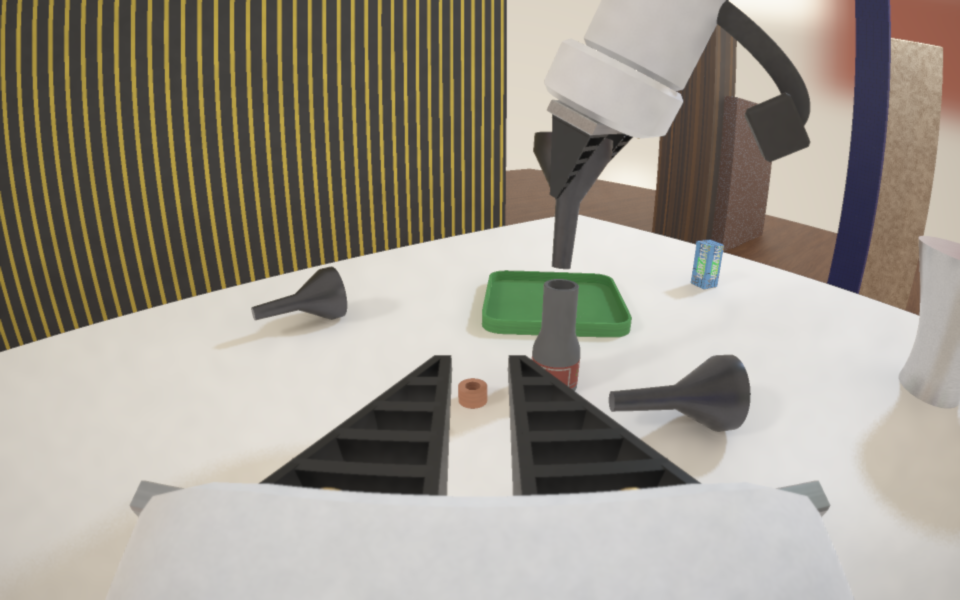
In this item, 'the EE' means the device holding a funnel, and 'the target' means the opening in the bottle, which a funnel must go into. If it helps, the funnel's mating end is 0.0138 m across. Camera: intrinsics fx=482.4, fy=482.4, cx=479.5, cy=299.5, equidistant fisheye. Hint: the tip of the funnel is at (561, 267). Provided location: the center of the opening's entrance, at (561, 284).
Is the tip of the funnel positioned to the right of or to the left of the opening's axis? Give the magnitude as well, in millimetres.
0.8 mm left
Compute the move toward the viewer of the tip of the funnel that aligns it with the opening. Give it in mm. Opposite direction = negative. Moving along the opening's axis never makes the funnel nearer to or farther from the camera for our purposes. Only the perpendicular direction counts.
-1.7
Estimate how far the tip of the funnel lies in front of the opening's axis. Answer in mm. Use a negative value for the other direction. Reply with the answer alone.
1.7
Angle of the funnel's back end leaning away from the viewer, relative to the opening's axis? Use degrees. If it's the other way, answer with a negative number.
9
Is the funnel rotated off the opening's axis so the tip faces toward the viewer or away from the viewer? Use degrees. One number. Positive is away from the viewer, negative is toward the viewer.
-9
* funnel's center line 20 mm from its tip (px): (564, 232)
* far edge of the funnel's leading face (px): (561, 265)
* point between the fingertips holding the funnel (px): (568, 191)
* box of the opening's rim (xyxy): [547, 280, 574, 289]
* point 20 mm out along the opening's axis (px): (563, 251)
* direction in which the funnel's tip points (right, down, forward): [-0.08, 0.97, 0.24]
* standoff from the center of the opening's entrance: 11.0 mm
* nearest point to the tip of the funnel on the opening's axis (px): (562, 266)
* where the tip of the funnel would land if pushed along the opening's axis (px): (559, 285)
